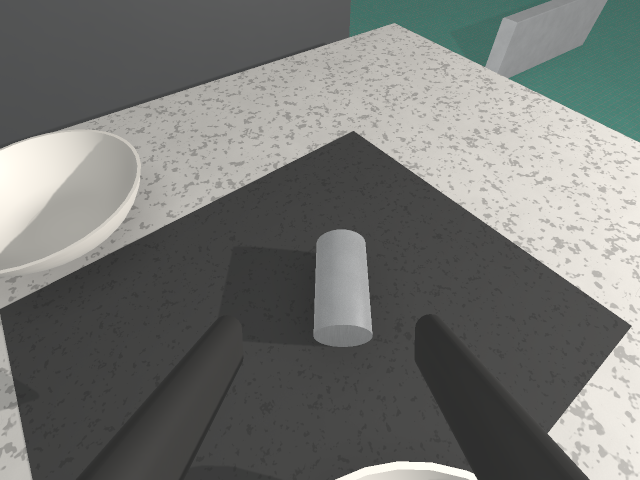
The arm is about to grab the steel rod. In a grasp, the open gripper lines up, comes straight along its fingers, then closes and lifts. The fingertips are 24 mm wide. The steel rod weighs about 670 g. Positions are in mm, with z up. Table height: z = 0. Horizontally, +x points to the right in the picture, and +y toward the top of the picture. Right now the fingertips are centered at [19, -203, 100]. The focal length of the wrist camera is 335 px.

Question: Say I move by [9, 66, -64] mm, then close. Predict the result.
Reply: It slips out of the fingers as they lift.
